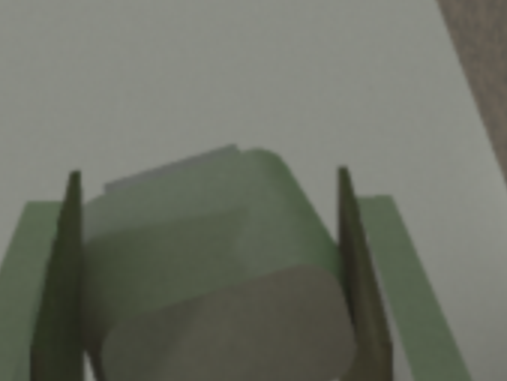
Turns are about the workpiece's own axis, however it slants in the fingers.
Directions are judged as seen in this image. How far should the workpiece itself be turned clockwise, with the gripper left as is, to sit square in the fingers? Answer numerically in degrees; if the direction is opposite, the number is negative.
+15
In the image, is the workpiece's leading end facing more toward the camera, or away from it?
Away
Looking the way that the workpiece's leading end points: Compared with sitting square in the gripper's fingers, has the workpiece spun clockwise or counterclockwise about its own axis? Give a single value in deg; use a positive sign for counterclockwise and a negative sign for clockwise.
+15
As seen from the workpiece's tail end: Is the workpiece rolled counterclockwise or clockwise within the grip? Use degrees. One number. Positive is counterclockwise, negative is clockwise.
+15
